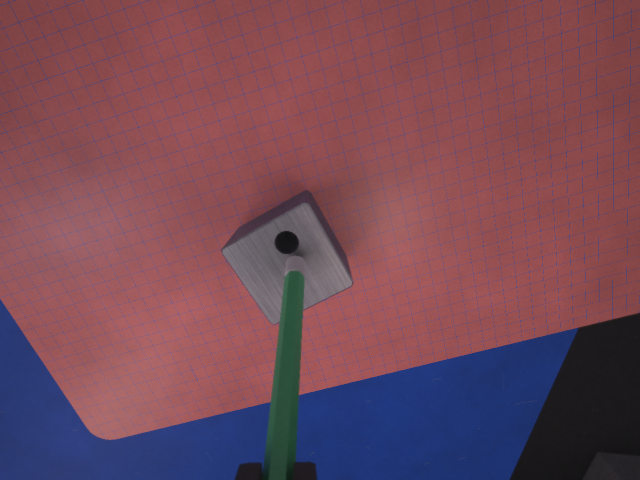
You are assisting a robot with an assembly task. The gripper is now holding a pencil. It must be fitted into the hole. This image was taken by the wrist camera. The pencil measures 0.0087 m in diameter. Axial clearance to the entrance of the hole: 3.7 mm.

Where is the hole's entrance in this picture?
(286, 242)
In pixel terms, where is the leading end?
(296, 261)
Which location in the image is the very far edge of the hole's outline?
(284, 253)
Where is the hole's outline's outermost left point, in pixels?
(274, 240)
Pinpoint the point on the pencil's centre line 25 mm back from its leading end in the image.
(292, 304)
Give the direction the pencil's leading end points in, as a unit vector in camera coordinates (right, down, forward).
[0.00, -0.65, 0.76]
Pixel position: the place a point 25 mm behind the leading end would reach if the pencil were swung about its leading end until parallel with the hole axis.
(292, 285)
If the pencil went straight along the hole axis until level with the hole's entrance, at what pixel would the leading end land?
(296, 258)
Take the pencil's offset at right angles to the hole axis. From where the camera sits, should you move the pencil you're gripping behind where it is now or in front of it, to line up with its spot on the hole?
In front
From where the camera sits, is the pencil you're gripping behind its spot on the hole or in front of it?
Behind
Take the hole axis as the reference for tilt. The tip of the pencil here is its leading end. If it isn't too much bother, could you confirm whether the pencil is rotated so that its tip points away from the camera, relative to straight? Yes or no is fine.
No
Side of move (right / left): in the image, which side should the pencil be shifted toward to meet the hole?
Left
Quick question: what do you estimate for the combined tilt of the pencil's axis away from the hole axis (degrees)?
22
